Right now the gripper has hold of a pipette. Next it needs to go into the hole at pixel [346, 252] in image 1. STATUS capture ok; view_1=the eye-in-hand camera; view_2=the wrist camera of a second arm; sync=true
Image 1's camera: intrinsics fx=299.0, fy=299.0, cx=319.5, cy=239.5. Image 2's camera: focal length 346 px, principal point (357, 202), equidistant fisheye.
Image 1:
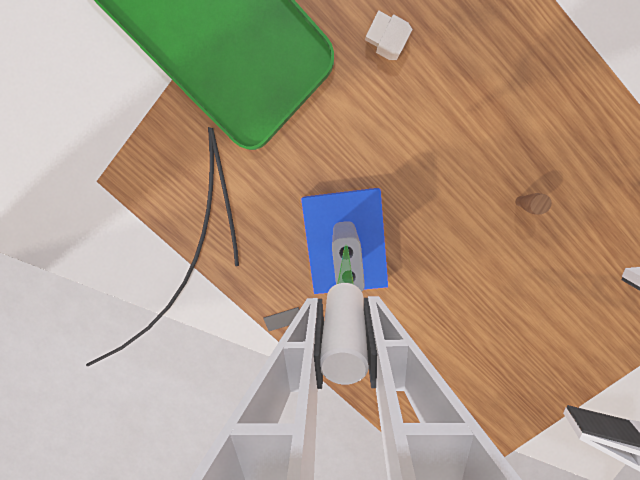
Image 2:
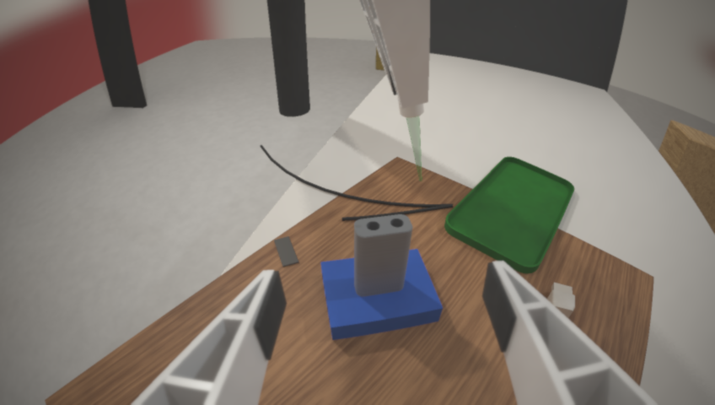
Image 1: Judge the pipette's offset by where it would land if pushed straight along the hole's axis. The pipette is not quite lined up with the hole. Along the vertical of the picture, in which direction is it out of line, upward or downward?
Upward

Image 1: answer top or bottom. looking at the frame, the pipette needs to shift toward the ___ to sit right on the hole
bottom

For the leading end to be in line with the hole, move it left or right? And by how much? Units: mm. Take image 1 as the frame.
1 mm right

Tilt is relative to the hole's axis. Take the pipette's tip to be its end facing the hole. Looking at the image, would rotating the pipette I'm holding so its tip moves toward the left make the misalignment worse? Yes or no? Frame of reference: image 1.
No

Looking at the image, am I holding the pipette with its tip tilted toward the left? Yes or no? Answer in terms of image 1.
No

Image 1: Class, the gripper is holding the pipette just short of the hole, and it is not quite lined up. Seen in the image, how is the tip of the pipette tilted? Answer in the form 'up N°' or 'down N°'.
up 11°
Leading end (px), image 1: (346, 245)
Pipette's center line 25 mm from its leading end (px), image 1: (345, 265)
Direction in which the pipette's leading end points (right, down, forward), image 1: [0.09, -0.41, 0.91]
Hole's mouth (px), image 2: (396, 222)
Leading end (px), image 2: (420, 180)
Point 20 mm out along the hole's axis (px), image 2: (398, 202)
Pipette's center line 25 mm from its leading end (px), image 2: (417, 151)
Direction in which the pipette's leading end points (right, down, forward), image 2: [0.20, 0.79, 0.59]
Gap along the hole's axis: 39 mm
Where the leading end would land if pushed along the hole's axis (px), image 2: (415, 220)
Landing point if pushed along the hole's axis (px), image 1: (344, 233)

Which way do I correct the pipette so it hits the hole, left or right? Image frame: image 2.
left
